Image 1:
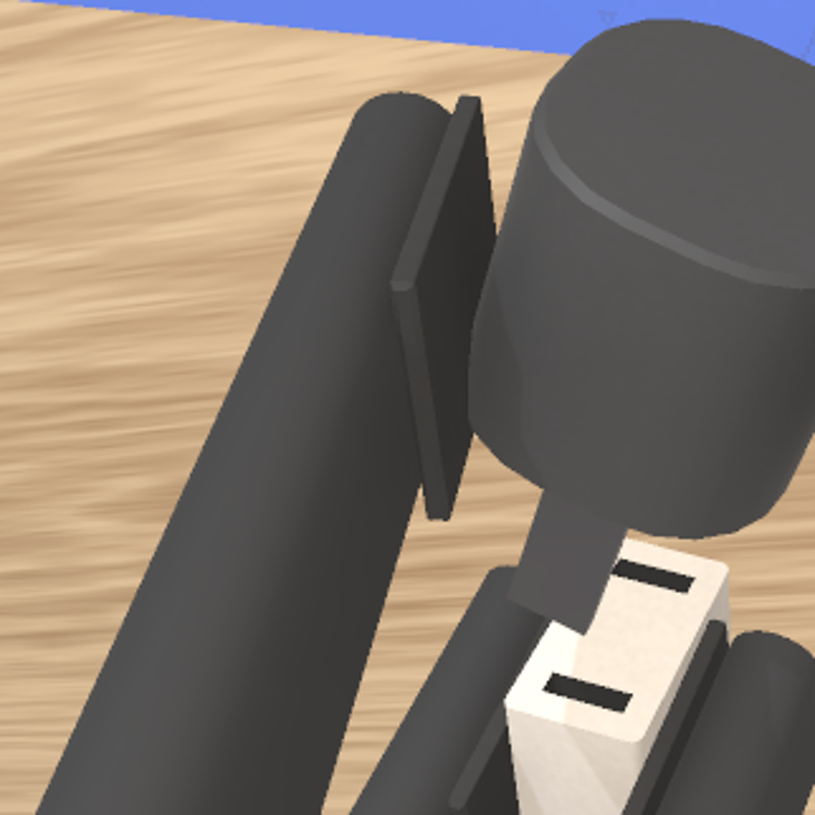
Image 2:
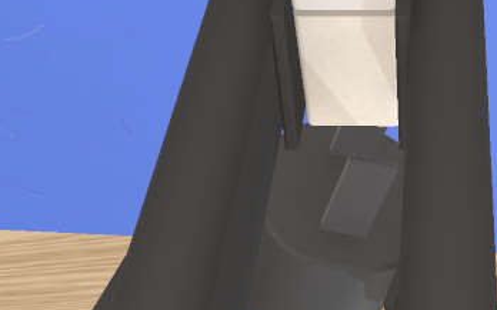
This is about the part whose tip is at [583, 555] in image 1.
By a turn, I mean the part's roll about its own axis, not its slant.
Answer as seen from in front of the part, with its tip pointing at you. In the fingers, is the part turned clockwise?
No
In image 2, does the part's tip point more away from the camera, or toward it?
Toward
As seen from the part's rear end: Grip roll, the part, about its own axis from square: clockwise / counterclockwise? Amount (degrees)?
Clockwise, 16.5 degrees
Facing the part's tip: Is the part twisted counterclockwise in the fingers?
Yes
